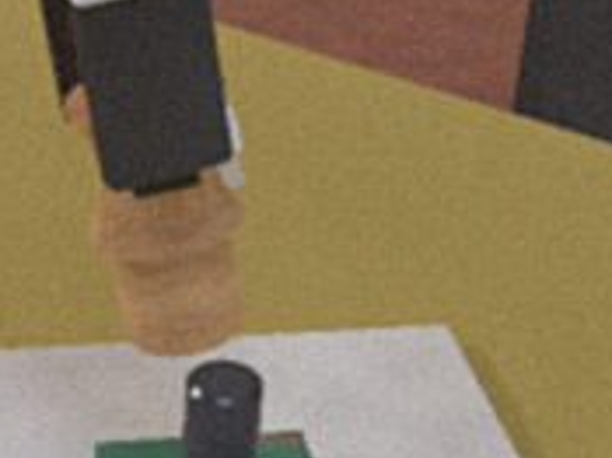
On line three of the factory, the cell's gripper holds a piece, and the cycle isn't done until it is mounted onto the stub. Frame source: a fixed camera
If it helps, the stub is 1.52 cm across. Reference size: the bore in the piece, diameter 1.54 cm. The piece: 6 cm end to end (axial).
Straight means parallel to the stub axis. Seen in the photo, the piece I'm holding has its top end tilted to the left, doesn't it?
Yes
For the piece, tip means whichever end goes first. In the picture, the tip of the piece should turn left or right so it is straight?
left
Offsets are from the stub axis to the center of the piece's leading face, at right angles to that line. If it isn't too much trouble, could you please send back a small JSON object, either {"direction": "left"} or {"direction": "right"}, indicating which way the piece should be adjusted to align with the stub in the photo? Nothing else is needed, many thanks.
{"direction": "right"}
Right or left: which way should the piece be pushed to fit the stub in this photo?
It should be pushed to the right.
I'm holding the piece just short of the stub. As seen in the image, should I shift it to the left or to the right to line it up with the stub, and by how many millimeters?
To the right, 8.1 mm
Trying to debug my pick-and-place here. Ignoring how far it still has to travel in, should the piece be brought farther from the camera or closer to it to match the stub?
Farther
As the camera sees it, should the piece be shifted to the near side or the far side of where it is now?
the far side
